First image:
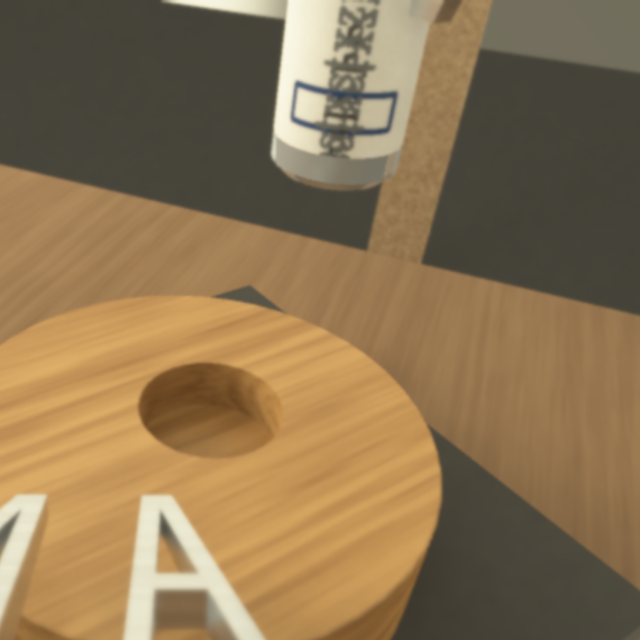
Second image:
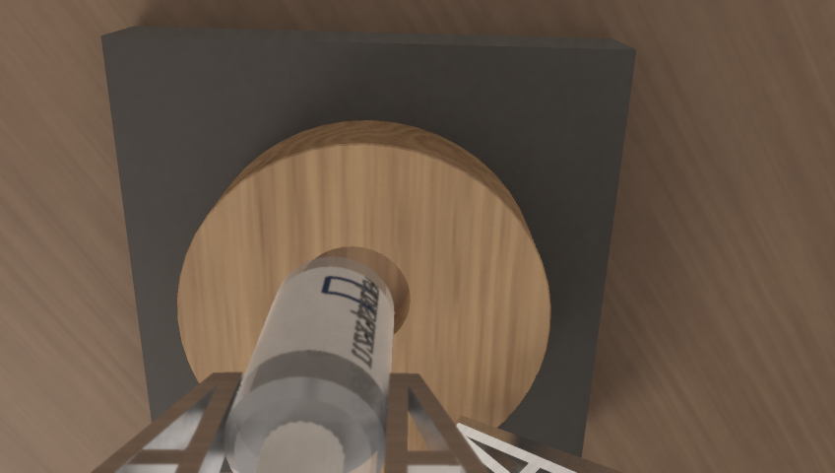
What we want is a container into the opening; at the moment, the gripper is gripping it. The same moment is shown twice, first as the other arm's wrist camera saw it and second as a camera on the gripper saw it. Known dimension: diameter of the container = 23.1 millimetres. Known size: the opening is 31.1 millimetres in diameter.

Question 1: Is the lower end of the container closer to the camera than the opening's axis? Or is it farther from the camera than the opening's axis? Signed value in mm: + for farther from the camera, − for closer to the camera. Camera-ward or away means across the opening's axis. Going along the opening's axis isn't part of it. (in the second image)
-23.0
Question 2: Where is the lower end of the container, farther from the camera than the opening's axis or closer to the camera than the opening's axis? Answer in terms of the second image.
closer
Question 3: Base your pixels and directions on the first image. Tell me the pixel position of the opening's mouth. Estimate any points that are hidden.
(210, 406)
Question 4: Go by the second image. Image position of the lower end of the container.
(335, 306)
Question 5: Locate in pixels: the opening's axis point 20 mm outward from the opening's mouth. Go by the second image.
(347, 336)
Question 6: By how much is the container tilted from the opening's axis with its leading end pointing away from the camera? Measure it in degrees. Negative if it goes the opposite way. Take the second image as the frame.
0
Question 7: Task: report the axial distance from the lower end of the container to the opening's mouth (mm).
49.2
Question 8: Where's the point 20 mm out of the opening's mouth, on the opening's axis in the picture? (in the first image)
(217, 330)
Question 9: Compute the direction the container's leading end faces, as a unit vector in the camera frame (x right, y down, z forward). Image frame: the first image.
[-0.05, 0.80, 0.60]
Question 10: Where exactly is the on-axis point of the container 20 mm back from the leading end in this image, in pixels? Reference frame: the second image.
(323, 360)
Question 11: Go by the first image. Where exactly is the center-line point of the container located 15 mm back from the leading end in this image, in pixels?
(345, 87)
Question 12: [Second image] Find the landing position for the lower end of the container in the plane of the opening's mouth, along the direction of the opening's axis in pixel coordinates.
(353, 218)
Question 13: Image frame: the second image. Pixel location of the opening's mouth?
(353, 299)
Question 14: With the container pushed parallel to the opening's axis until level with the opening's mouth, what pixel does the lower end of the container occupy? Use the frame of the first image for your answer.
(296, 374)
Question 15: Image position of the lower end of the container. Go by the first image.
(332, 169)
